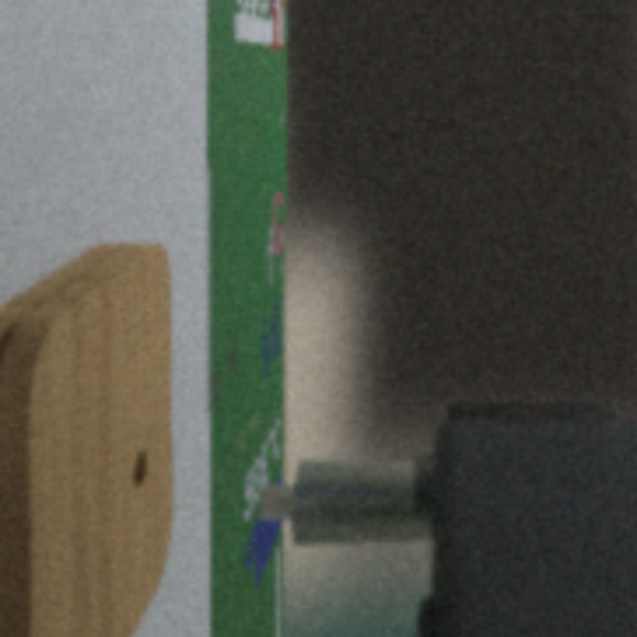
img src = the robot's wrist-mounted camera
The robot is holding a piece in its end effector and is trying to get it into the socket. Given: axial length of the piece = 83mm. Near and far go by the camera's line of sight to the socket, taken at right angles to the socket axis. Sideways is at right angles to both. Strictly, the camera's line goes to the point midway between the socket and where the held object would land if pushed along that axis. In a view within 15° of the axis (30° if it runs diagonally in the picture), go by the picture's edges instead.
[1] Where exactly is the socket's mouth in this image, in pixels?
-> [140, 469]

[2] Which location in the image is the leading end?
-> [263, 502]

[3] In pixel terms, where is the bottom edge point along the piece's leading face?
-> [261, 520]

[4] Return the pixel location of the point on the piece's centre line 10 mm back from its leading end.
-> [340, 501]

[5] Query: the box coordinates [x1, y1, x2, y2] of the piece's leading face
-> [259, 484, 267, 520]

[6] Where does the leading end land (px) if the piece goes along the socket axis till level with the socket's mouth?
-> [140, 504]

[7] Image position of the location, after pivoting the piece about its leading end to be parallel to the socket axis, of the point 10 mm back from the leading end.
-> [340, 500]
